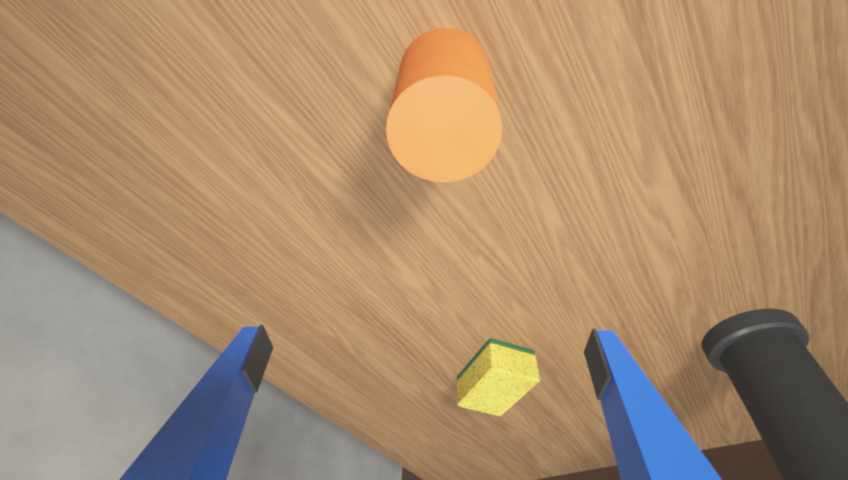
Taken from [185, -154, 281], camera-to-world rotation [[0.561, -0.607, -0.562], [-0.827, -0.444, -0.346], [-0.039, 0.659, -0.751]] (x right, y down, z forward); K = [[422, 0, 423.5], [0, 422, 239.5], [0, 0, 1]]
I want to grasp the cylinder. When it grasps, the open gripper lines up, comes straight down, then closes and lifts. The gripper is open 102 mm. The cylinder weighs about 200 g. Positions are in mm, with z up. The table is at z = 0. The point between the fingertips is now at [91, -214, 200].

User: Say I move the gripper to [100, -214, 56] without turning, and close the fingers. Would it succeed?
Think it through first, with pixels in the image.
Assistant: Open fingertips: [353, 118] and [534, 116]
Their height above the table: 56 mm
Way in: clear.
The fingers overlap it by 24 mm from their tips.
Width at the pads: 58 mm
Once gripped, the pads press on it head-on.
Weight: about 200 g
Center of mass: [444, 101], 2 mm horizontally from the middle of where it's gripped
The pads can hold that.
Answer: Yes.
